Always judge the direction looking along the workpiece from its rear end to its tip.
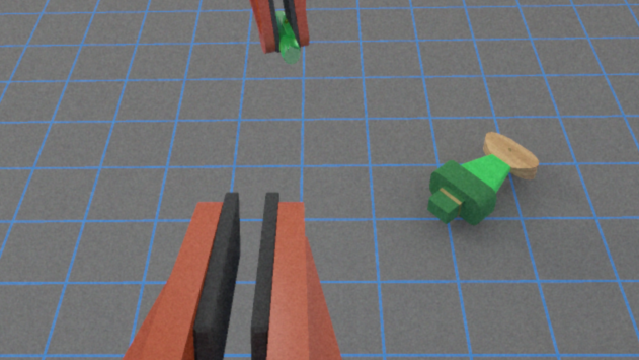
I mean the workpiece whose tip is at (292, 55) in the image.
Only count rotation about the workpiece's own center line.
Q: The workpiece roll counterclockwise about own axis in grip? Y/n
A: yes

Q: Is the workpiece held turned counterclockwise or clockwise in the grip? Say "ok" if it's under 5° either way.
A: counterclockwise
